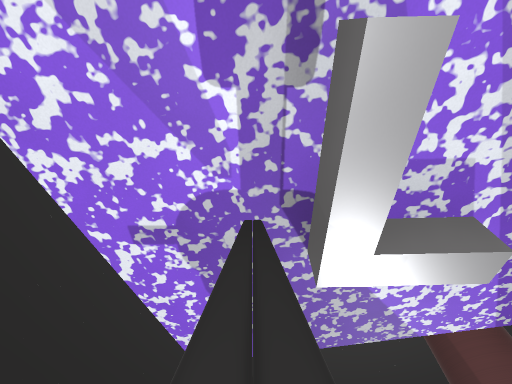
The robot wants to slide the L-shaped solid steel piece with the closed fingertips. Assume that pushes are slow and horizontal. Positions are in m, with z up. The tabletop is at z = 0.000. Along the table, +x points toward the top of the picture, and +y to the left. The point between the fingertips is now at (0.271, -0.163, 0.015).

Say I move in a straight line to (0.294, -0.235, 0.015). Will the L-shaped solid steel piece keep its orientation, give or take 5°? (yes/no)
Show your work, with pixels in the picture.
The push goes from (252, 229) to (451, 181).
In the picture, it goes mostly right.
The center of mass is at (380, 209). Projected to the push's height, it's at (384, 215).
The push's line passes above the center of mass.
Pushing right, above the center of mass, turns it clockwise.
Answer: no

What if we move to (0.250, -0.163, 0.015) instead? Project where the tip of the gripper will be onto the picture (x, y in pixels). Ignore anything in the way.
(253, 264)
